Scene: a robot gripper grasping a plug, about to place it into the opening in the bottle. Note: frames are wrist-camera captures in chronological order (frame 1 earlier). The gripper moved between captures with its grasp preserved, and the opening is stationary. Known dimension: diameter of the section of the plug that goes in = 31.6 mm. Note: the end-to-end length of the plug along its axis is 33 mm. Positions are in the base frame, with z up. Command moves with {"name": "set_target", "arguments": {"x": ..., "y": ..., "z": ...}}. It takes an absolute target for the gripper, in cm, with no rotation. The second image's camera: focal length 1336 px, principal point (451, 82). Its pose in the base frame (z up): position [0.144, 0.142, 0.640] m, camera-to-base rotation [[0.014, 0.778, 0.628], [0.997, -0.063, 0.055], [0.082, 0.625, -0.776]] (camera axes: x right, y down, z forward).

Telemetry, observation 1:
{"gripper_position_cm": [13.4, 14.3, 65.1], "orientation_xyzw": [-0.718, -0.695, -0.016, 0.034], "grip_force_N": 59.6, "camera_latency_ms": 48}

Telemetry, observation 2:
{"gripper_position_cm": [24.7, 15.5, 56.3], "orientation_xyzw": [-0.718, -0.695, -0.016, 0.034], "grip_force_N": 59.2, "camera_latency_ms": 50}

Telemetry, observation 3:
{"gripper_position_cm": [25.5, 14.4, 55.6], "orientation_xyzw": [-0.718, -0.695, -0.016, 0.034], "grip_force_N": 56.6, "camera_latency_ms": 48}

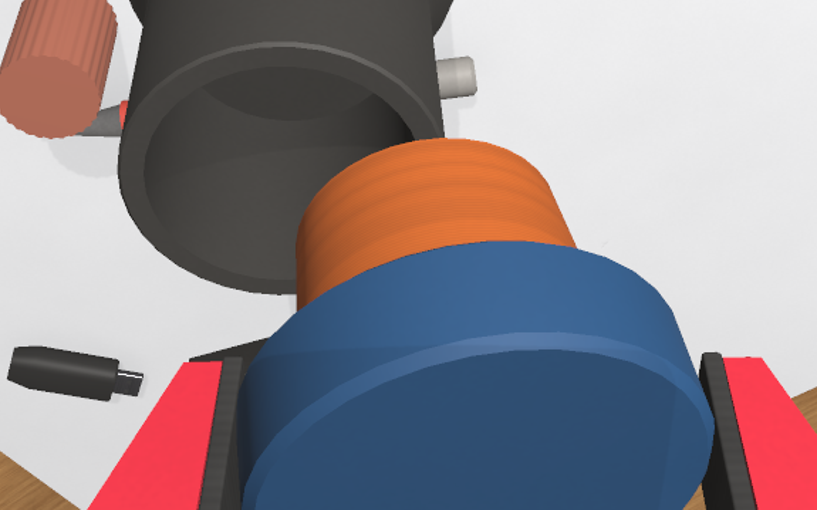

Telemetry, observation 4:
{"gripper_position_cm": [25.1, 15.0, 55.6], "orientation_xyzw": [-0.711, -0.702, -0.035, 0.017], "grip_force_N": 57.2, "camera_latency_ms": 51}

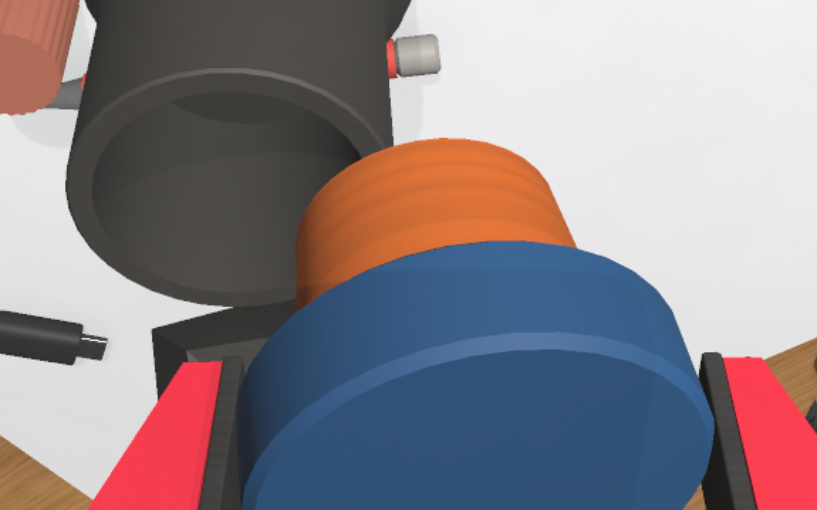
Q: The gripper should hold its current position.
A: {"name": "set_target", "arguments": {"x": 25.1, "y": 15.0, "z": 55.6}}
